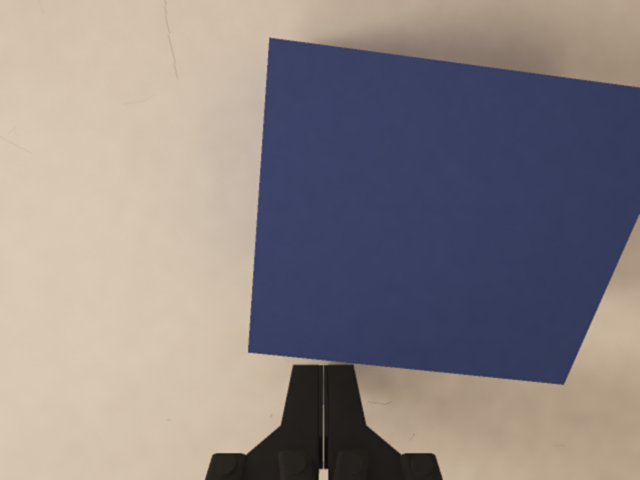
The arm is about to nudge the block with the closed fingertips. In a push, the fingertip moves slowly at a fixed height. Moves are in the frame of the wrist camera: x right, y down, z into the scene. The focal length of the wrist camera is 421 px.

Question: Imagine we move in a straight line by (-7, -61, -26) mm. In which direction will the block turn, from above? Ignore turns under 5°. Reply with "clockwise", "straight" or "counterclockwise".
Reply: clockwise

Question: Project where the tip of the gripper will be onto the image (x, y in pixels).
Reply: (293, 149)

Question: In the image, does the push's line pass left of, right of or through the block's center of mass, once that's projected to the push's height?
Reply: Left of it
